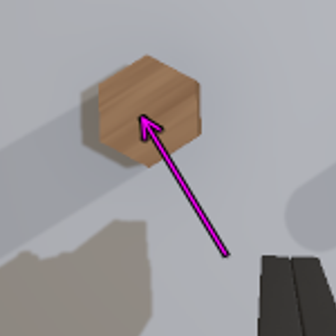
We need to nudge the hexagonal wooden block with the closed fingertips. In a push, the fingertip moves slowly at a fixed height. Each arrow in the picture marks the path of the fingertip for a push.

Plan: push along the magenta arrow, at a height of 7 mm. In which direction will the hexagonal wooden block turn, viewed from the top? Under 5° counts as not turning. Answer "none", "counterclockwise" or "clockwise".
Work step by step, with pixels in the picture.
The push goes from (225, 254) to (143, 118).
In the picture, it goes mostly up.
The center of mass is at (153, 110).
The push's line passes left of the center of mass.
Pushing up, left of the center of mass, turns it clockwise.
Answer: clockwise
